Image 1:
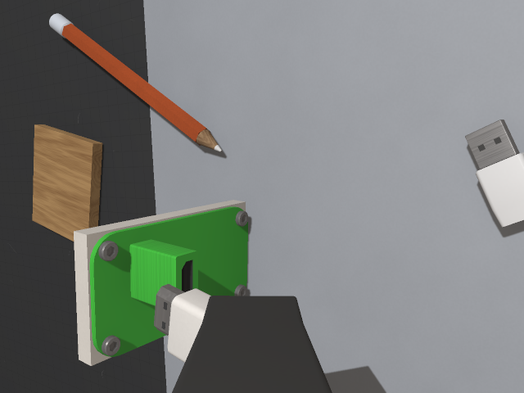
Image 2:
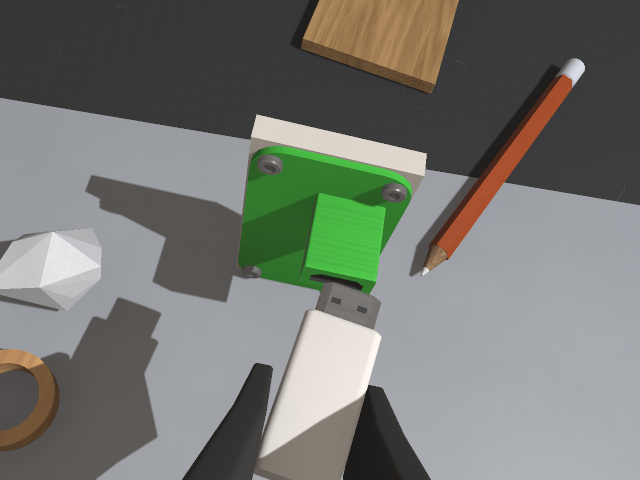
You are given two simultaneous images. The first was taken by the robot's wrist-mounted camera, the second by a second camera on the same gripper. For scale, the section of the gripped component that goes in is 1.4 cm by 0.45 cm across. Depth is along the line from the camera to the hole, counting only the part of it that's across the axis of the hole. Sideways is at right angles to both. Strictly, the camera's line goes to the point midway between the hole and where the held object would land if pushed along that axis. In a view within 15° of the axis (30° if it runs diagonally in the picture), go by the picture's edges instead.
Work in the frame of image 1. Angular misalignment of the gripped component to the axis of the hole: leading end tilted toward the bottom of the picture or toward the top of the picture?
up

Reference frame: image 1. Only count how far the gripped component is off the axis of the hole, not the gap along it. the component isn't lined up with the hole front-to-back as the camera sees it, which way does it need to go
back, away from the camera

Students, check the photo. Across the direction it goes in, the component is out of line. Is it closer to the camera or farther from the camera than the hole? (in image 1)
Closer

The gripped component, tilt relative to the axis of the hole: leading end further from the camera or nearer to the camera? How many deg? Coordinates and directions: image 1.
nearer, 4 deg

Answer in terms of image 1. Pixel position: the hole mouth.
(187, 282)

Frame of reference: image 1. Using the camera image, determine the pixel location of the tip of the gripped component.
(160, 307)

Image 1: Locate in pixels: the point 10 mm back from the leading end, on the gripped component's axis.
(184, 321)

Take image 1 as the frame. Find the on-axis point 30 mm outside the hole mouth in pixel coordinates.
(257, 303)

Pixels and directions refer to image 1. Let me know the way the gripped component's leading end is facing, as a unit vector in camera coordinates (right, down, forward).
[-0.78, -0.26, 0.57]

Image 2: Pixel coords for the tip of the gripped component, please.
(352, 292)

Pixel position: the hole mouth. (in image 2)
(336, 281)

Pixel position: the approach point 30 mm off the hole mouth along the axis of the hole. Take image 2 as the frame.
(319, 389)

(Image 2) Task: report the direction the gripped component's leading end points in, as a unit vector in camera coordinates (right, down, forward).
[0.30, -0.83, 0.47]

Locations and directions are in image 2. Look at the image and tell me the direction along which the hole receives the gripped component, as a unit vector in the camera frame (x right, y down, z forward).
[0.16, -0.87, 0.47]

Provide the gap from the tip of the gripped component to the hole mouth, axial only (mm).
13 mm

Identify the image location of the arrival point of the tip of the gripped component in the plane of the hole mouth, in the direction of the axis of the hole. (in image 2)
(359, 244)

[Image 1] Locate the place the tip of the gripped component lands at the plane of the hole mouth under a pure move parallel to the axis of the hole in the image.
(132, 297)
